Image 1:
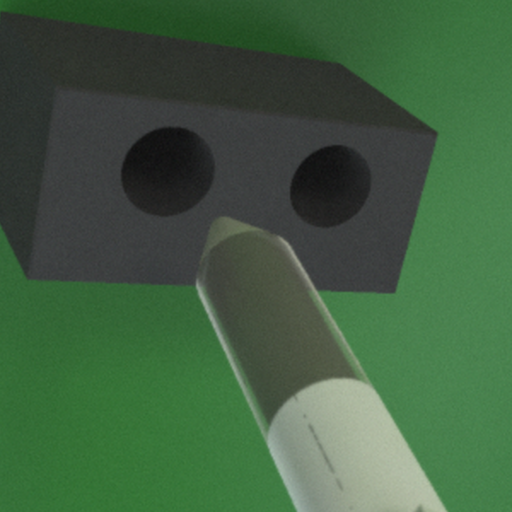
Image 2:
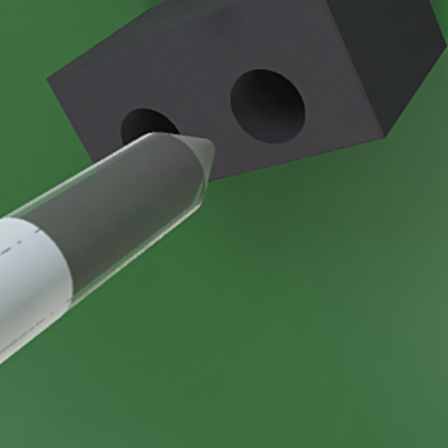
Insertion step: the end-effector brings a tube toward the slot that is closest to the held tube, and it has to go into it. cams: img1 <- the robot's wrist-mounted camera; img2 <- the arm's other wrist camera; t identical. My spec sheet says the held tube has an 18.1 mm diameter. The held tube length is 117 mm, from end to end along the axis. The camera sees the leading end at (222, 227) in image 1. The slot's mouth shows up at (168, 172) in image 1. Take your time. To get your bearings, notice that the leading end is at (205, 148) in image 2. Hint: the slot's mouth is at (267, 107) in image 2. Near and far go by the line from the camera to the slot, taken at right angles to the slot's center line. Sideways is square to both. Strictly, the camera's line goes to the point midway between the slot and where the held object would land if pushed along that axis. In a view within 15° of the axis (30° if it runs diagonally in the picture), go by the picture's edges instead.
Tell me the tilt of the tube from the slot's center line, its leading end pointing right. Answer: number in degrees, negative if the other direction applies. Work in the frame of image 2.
6
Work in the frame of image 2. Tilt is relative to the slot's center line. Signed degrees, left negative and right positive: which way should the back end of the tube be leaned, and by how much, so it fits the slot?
+6°
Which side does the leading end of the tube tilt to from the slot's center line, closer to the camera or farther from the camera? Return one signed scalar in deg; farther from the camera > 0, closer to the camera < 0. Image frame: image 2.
5
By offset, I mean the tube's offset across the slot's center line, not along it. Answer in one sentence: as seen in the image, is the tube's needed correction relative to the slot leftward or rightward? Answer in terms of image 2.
Its needed correction is rightward.
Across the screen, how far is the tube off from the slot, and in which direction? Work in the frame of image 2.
3.3 mm to the left
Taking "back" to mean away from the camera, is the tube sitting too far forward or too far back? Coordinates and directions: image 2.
too far back
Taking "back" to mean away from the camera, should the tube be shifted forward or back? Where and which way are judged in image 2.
forward
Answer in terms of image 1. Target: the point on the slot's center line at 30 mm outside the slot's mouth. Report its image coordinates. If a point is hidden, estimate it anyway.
(219, 232)
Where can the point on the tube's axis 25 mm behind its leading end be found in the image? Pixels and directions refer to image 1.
(261, 302)
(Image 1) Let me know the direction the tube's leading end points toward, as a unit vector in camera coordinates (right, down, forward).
[-0.40, -0.56, 0.73]
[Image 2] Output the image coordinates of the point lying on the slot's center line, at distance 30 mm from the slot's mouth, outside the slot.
(207, 170)
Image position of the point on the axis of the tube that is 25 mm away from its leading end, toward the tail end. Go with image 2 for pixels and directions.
(141, 192)
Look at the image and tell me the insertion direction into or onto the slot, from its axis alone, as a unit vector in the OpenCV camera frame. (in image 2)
[0.46, -0.51, 0.73]
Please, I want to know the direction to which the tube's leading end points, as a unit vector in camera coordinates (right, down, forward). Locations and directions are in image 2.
[0.49, -0.38, 0.79]
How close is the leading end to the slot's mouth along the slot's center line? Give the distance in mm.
22.4 mm
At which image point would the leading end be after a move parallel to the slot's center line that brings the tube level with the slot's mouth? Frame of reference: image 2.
(250, 103)
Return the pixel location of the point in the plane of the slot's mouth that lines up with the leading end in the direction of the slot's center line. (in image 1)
(185, 183)
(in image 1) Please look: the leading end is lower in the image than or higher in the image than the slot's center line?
Lower
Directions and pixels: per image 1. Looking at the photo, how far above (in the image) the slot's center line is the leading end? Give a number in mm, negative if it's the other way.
-3.0
